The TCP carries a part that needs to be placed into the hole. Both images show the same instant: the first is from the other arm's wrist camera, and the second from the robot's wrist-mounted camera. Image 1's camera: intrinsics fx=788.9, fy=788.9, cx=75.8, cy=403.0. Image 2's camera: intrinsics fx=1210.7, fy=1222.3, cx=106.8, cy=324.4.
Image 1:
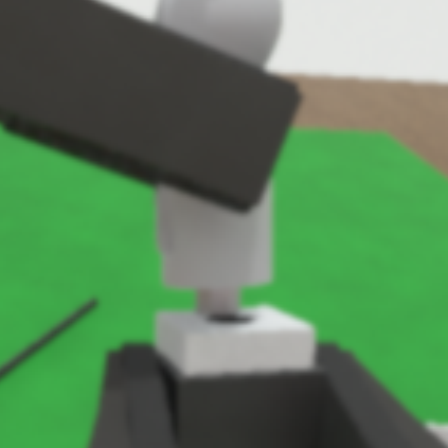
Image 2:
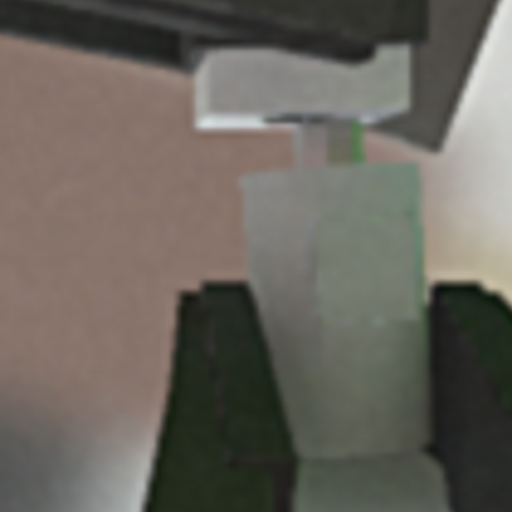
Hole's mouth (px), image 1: x=230, y=319
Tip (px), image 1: x=217, y=313
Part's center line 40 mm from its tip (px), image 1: x=211, y=48
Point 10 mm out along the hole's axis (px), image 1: x=232, y=256
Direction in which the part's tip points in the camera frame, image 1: [0.07, 0.97, 0.25]
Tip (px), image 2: x=327, y=122
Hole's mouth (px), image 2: x=294, y=119
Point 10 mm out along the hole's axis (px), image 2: x=296, y=213
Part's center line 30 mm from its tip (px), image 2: x=342, y=406
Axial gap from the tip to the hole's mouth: 0.5 mm
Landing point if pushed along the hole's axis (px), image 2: x=327, y=117
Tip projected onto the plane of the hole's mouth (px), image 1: x=217, y=316

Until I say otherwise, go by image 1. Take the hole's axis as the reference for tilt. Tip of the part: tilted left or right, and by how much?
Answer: Right by 3°

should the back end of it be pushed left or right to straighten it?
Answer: right

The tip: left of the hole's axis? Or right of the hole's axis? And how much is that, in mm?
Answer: Left, 2.1 mm

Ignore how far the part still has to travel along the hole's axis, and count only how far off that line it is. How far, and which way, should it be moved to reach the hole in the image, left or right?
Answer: 2.1 mm right

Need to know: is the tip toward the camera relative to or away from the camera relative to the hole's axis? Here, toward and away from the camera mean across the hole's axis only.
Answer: Away

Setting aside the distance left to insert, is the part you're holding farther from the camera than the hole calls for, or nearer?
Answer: Farther

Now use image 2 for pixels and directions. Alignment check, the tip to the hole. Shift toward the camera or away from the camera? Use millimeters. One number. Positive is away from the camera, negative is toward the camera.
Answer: 0.6
